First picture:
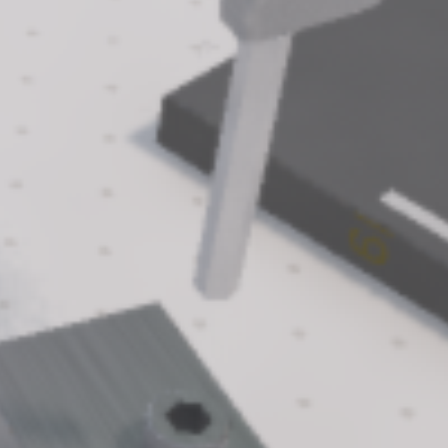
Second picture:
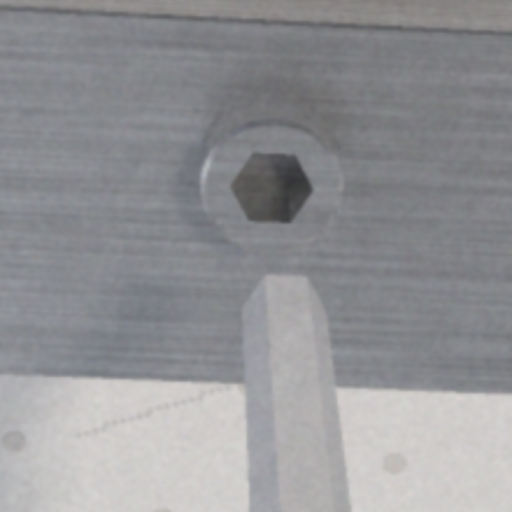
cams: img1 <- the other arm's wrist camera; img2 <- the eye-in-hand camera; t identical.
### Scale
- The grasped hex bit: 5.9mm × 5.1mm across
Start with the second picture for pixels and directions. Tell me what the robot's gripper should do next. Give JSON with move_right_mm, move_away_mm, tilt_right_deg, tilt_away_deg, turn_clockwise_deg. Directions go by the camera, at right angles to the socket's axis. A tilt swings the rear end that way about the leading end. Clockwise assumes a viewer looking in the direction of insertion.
{"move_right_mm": -0.2, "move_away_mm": 0.0, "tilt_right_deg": 0, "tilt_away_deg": 0, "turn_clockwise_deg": 0}
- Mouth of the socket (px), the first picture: x=188, y=417
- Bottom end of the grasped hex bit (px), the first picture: x=215, y=288
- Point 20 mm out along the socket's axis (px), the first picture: x=210, y=309
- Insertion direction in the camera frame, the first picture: [-0.03, 0.72, 0.69]
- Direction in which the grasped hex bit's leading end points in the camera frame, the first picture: [-0.03, 0.72, 0.69]
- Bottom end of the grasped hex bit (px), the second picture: x=283, y=307
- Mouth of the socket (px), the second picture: x=271, y=188
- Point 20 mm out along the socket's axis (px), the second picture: x=279, y=285
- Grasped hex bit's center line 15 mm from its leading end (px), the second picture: x=291, y=402
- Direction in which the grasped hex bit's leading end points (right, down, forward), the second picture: [-0.05, -0.28, 0.96]
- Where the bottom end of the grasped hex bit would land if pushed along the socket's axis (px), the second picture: x=274, y=188
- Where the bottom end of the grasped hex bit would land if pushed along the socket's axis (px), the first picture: x=189, y=418

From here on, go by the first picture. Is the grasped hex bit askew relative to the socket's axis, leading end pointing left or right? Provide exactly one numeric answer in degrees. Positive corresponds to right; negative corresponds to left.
0
